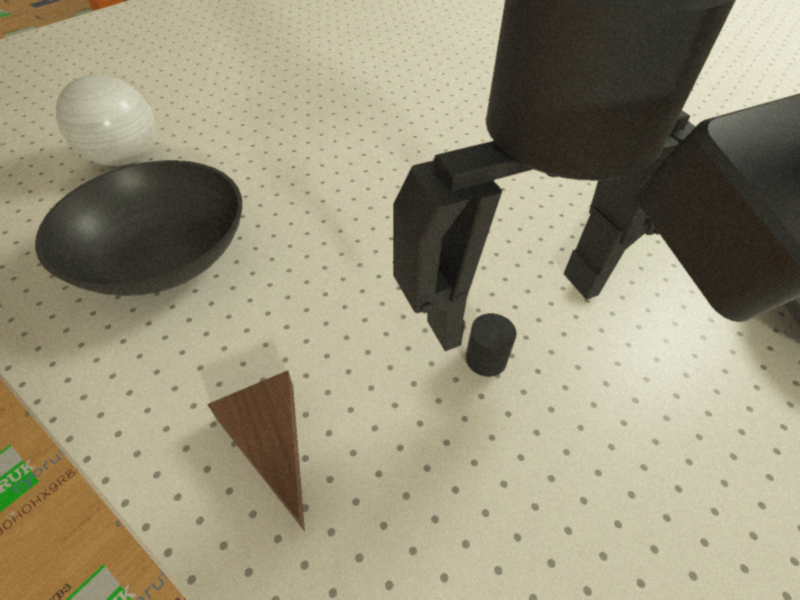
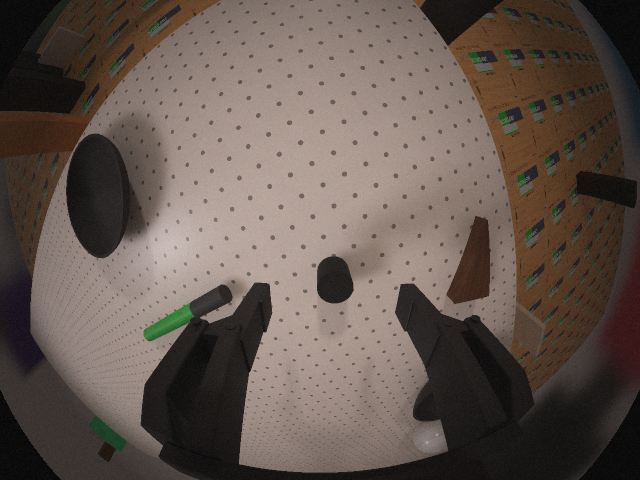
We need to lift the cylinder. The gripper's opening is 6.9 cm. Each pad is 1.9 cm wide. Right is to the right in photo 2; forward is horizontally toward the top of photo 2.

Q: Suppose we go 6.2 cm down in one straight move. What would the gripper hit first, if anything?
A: The table
